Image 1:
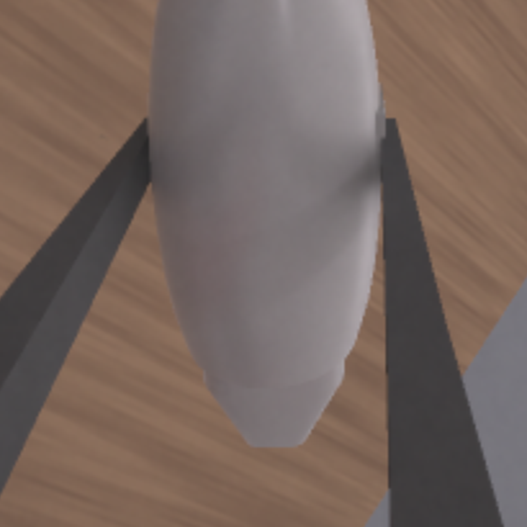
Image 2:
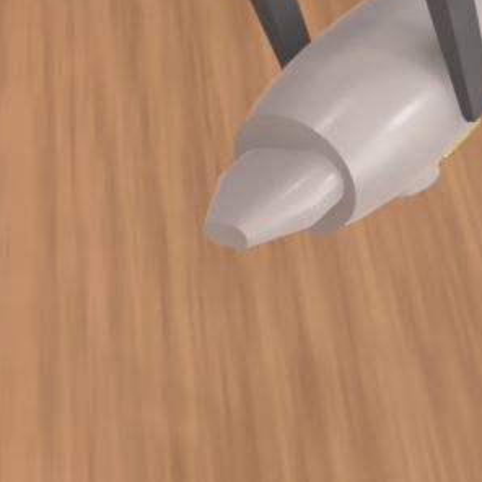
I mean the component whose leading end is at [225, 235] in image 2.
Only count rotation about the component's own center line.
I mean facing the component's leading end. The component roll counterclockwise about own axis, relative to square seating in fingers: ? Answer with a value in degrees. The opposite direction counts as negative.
-3

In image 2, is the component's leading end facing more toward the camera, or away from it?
Toward

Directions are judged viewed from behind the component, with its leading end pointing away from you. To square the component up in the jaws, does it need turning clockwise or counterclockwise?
Clockwise

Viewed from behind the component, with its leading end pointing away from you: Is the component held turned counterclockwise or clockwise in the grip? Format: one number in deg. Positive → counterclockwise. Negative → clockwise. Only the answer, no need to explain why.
3
